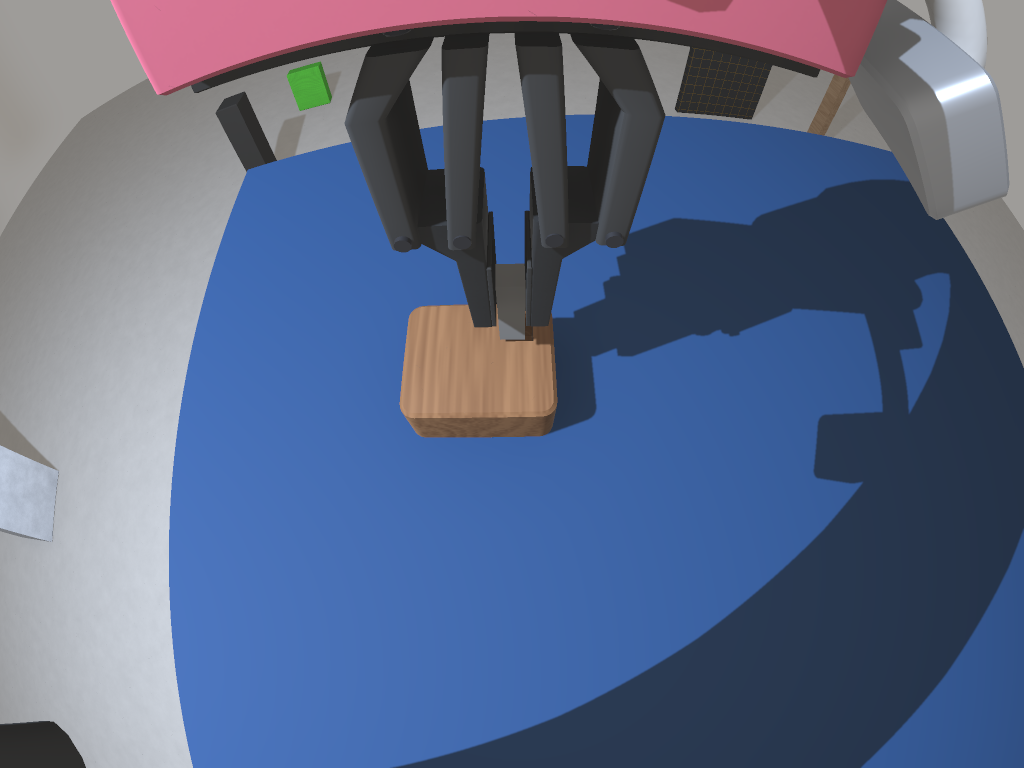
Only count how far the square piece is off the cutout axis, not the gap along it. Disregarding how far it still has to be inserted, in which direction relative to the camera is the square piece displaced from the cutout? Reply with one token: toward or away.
toward
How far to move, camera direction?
1.5 mm away from the camera.
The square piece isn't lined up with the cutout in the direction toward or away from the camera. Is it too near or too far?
Too near
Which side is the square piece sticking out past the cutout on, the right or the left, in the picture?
left
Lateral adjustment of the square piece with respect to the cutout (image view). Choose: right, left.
Right
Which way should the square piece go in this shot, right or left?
It should go right.
